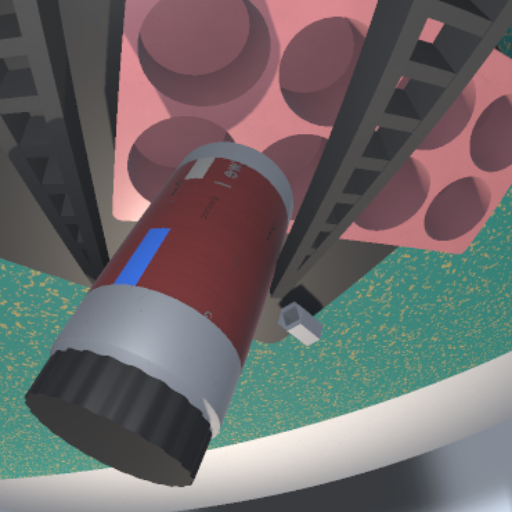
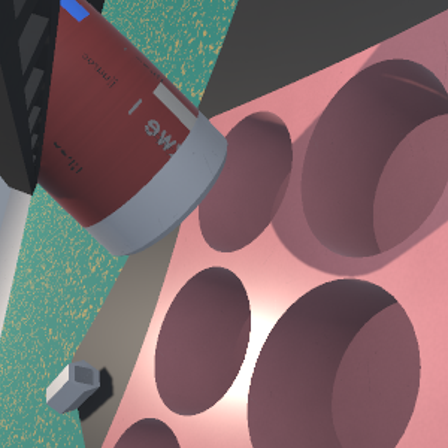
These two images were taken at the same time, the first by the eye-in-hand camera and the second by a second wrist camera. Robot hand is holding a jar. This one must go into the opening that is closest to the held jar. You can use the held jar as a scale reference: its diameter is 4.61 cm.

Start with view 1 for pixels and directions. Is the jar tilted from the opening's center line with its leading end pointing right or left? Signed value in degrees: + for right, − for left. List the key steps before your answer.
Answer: Leading end at (234, 193)
50 mm back along its center line: (187, 286)
If it were straight, that would be at (260, 296)
The difference has a component of 69.8 px left
At about 3.39 px/mm, that's 69.8 / 3.39 = 20.6 mm
Its tail end leans asin(20.6 / 50) = 24° that way, so its leading end points right
Answer: 24
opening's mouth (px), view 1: (184, 166)
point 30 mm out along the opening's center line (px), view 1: (189, 208)
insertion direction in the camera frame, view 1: [-0.04, -0.77, 0.64]
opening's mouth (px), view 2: (241, 180)
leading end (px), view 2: (171, 199)
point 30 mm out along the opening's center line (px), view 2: (167, 150)
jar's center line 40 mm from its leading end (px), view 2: (72, 101)
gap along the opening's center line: 28.6 mm
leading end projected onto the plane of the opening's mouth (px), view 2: (245, 225)
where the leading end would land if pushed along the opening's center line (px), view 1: (223, 154)
